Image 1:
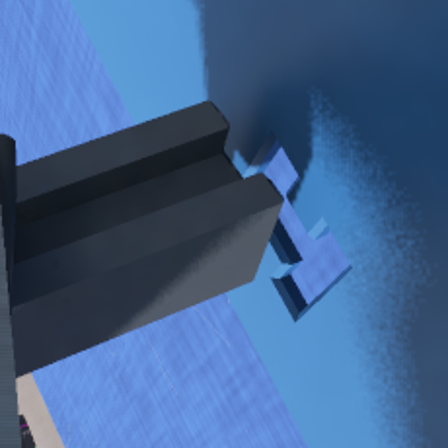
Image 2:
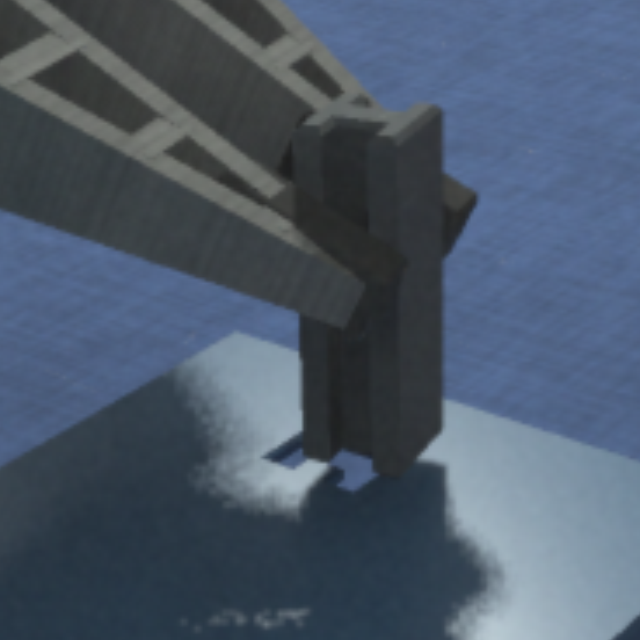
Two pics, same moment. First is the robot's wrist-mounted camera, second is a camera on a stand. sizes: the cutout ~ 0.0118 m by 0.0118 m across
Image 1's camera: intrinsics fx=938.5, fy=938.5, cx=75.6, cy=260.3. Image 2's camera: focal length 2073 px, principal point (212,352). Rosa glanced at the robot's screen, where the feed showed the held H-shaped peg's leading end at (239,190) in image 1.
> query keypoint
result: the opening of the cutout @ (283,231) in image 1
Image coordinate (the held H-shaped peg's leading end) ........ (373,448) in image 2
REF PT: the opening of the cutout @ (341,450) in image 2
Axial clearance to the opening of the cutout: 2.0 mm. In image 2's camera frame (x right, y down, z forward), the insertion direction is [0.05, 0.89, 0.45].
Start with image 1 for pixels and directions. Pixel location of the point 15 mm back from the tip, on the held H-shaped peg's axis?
(80,250)
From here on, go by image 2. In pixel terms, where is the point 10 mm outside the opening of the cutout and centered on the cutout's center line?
(339,371)
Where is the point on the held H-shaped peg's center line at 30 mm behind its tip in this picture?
(369,194)
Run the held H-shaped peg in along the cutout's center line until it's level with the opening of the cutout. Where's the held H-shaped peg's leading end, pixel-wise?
(374,464)
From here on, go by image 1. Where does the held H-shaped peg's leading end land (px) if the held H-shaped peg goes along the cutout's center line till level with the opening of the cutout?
(258,182)
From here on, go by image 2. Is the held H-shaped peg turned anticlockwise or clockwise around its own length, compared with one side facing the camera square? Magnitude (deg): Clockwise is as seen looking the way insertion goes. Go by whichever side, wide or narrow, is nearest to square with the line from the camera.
clockwise, 25°
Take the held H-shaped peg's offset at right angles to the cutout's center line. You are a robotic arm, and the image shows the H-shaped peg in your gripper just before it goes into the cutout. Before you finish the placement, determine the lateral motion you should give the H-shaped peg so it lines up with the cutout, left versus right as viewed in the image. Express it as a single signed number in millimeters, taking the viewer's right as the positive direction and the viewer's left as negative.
-3.6 mm
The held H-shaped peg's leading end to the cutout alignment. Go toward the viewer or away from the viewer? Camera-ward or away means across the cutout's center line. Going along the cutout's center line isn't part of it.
away
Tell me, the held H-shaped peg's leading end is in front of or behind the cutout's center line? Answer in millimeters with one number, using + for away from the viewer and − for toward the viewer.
-3.1
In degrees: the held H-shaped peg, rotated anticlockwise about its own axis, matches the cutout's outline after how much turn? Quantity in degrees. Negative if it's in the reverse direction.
-11
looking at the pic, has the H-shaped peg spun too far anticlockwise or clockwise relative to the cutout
anticlockwise
